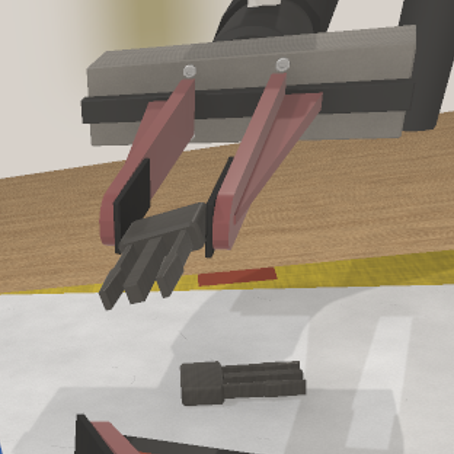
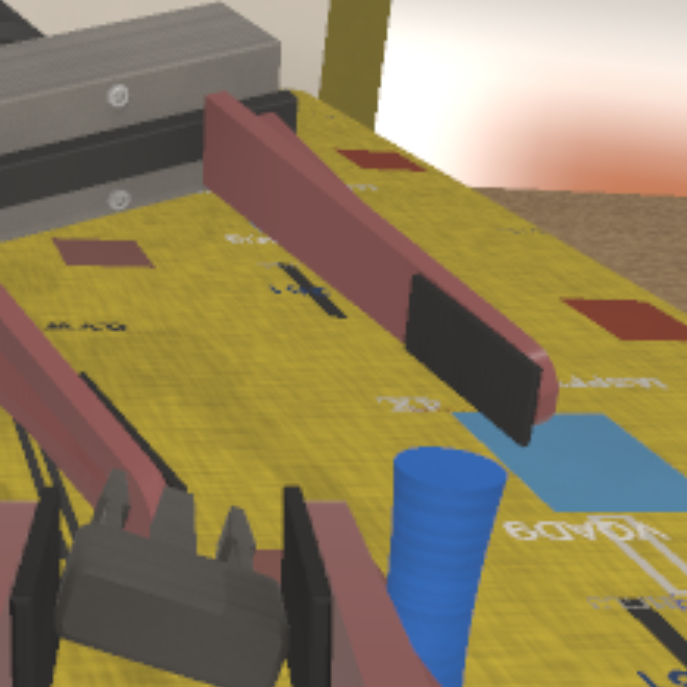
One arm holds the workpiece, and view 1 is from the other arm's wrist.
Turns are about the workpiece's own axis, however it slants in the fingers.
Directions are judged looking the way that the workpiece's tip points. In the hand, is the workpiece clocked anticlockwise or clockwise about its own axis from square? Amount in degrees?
Clockwise, 18 degrees
